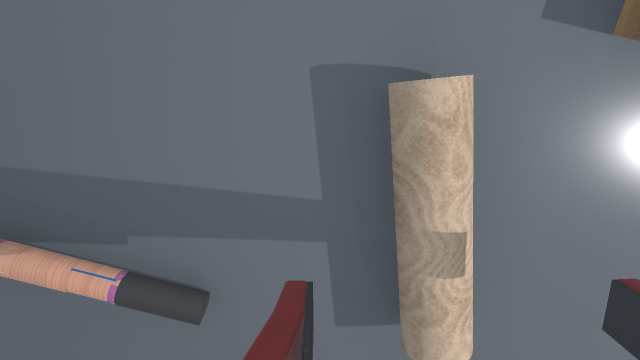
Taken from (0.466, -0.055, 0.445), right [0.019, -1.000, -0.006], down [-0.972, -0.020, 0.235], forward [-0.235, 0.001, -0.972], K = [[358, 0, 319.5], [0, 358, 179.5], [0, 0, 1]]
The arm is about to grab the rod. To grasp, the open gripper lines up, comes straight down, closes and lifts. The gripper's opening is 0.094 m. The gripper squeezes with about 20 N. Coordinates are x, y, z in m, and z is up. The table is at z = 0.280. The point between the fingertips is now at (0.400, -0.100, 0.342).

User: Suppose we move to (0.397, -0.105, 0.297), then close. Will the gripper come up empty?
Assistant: No.

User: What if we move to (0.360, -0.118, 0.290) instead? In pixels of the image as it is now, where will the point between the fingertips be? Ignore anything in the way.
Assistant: (448, 318)

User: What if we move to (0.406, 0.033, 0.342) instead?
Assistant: (44, 280)
